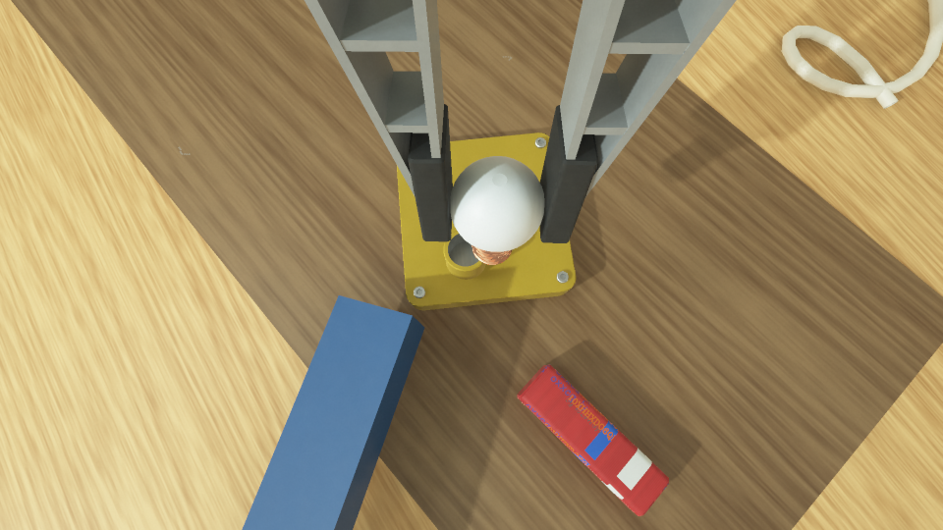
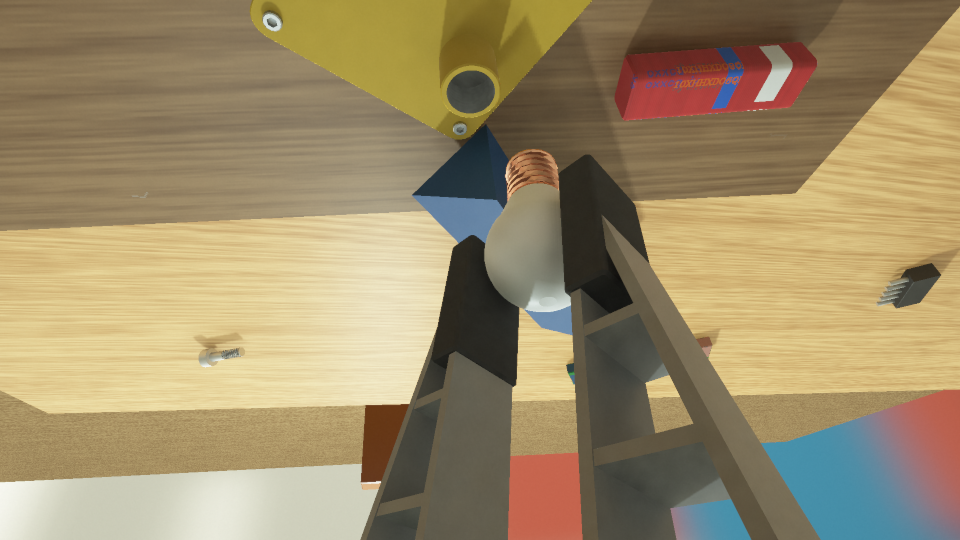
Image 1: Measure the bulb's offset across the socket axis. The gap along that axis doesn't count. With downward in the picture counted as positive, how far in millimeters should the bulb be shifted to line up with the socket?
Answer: -8 mm
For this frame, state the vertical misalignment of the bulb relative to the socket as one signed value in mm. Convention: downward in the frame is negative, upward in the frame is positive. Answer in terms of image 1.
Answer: -8 mm
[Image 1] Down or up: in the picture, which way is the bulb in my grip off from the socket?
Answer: down
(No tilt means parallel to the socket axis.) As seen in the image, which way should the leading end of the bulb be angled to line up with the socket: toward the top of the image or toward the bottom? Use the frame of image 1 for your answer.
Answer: top
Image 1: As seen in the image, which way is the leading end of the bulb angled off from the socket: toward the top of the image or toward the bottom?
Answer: bottom
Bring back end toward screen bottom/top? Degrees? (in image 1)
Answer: Toward screen bottom, 5.9°
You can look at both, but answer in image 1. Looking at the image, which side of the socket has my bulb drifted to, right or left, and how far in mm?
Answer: Right, 8 mm
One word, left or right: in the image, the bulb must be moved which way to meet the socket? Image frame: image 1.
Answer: left
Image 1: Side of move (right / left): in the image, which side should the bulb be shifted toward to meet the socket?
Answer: Left
